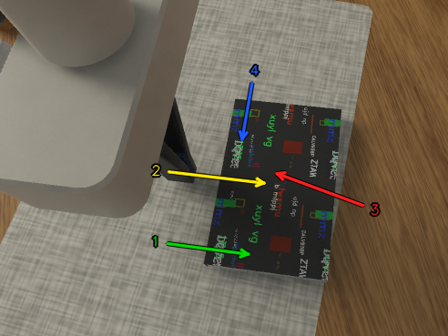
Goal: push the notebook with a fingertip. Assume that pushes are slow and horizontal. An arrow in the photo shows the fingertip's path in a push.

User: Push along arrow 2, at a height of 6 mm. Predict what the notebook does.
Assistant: It slides along with almost no turn.
